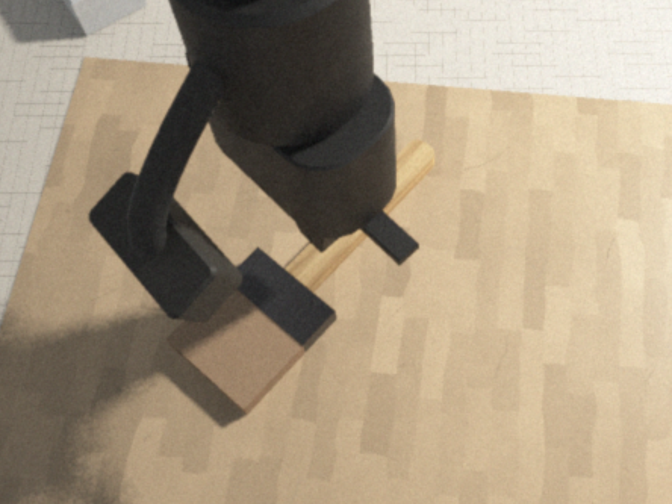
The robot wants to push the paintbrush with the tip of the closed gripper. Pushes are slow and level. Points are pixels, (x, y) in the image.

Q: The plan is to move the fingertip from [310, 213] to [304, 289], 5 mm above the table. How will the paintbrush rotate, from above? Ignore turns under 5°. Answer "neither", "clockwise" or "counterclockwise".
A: clockwise
